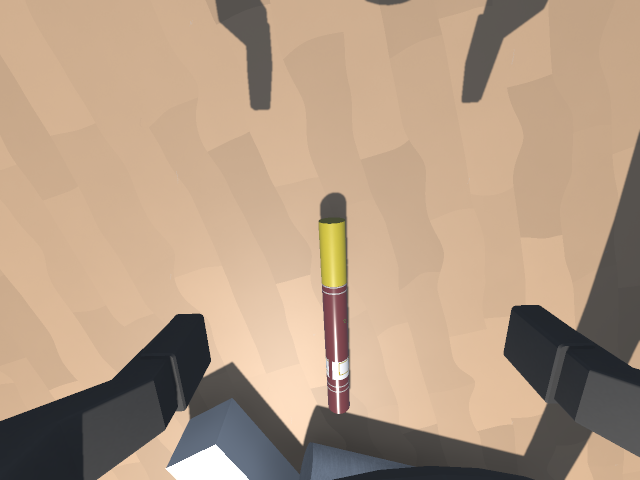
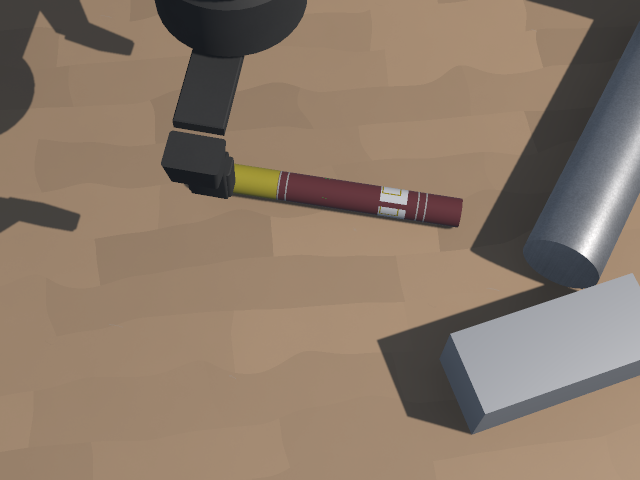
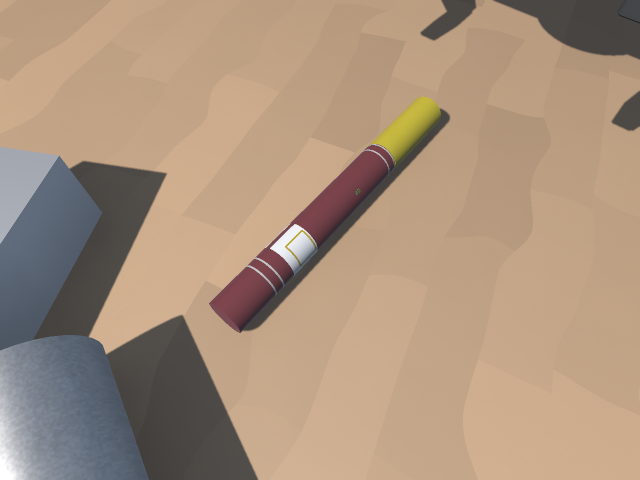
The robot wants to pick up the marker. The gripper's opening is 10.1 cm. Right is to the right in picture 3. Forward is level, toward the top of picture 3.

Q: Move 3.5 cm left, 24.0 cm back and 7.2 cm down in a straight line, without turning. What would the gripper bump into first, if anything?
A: The steel rod
